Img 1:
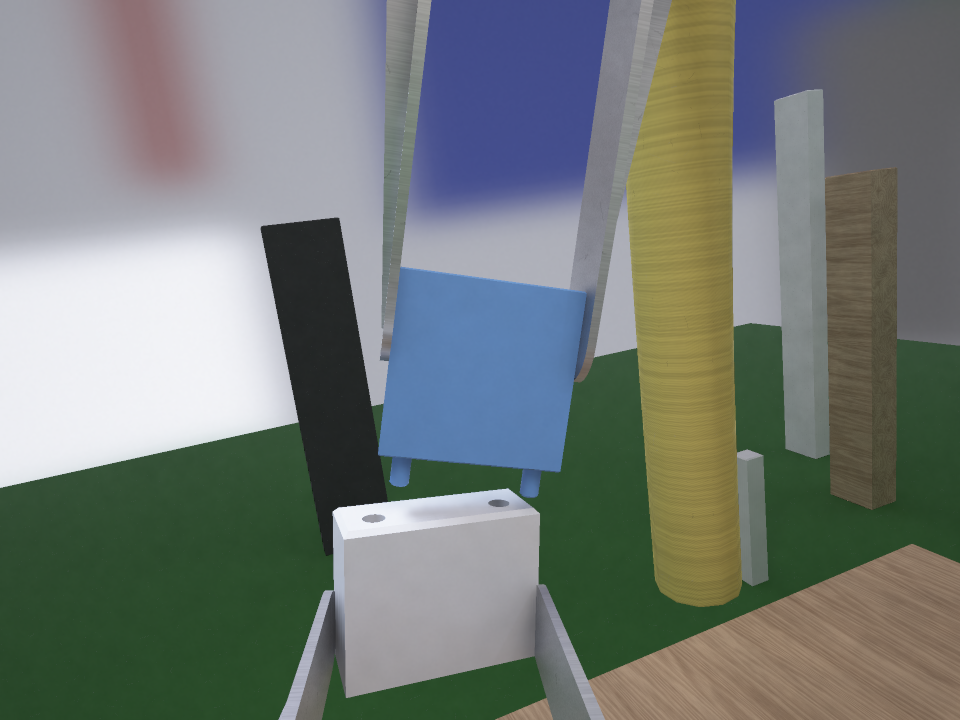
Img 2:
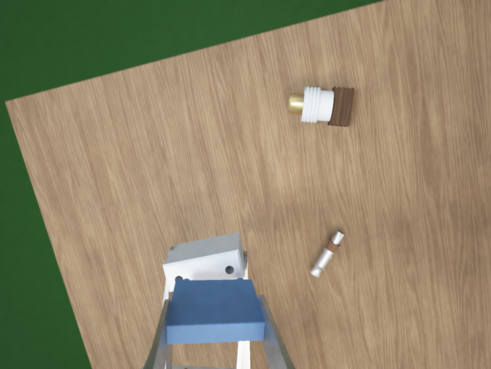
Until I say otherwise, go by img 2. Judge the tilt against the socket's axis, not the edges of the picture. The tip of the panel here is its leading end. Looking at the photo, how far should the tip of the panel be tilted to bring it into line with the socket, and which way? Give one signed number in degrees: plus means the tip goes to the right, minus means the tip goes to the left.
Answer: 7°
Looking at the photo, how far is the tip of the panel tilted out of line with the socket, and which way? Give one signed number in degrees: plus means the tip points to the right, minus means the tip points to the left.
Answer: -7°
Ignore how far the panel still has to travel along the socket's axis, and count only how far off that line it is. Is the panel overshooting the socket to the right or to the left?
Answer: right
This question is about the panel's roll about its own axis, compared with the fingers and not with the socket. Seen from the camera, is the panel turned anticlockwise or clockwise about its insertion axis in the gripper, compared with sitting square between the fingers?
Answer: Clockwise
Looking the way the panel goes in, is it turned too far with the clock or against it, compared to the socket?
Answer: With it
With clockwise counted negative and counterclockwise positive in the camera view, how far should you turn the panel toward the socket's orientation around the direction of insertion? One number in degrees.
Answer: +14°
